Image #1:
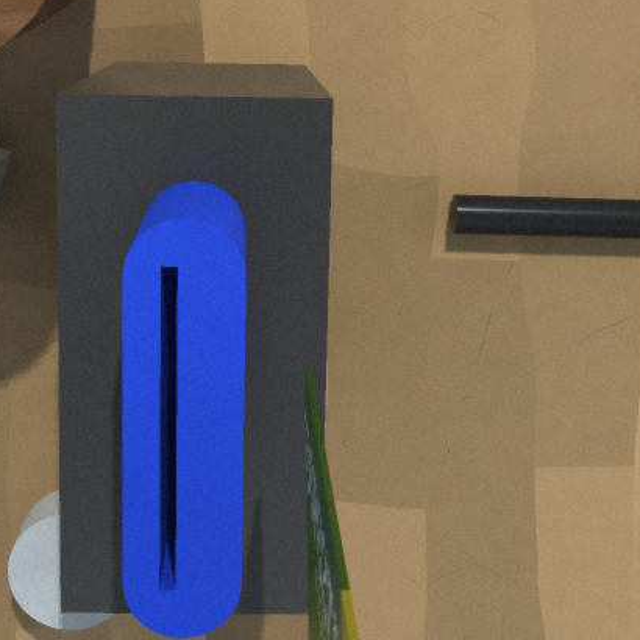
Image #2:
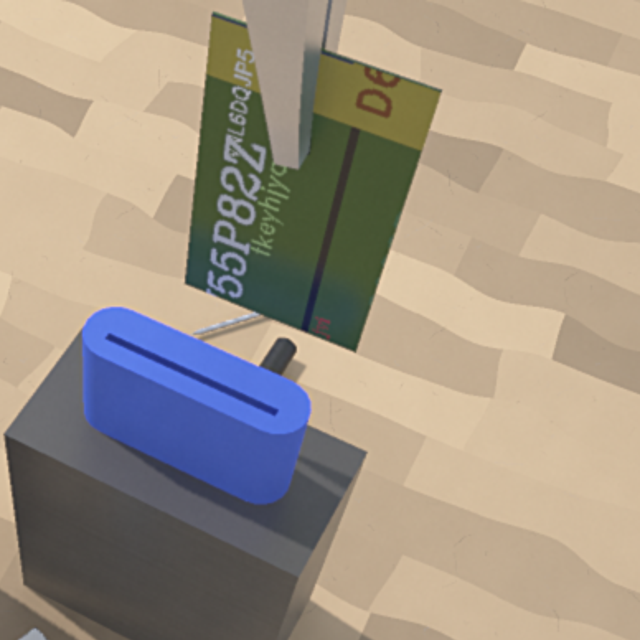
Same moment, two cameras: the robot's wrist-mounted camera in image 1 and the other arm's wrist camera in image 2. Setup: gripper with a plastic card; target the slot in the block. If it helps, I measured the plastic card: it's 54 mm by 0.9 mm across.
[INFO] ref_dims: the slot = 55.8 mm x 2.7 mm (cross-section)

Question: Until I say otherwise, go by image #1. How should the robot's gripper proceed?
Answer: Turn the plastic card 2.0 degrees clockwise, as seen from its rear end. Shift the plastic card 23.1 mm left and 12.9 mm closer to the camera. Then guide it straight in.

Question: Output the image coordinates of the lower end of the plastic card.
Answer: (309,530)

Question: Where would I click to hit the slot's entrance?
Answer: (168,432)

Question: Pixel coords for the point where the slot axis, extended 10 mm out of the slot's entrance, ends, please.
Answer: (164,455)

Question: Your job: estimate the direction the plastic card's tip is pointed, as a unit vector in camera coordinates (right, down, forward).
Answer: [-0.02, -0.15, 0.99]

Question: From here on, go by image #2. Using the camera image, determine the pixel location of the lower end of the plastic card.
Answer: (269,317)

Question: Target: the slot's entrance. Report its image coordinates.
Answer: (190,373)

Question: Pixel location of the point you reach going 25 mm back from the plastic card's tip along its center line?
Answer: (282,254)

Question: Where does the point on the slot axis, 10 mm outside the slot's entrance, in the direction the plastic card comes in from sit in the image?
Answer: (193,351)

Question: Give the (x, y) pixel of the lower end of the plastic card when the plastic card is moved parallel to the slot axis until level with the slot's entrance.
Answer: (265,336)

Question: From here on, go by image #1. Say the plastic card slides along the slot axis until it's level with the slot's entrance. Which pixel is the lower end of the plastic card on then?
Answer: (307,507)
